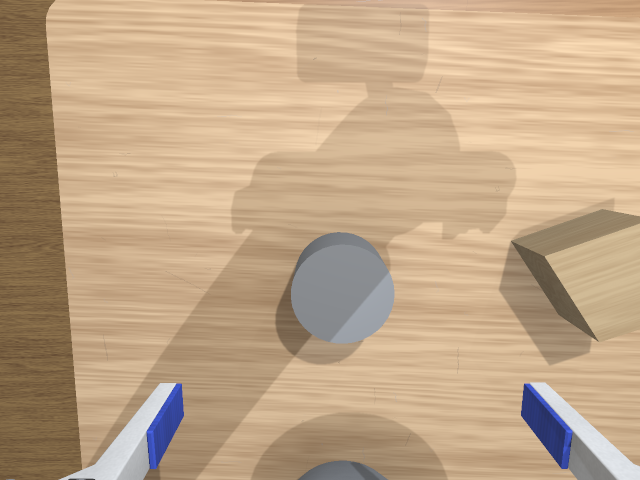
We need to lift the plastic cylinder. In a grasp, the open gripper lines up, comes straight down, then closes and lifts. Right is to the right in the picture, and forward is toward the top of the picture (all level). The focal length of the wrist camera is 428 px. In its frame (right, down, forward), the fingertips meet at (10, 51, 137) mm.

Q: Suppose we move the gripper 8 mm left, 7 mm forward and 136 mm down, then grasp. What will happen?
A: It's held firmly, and lifts cleanly.
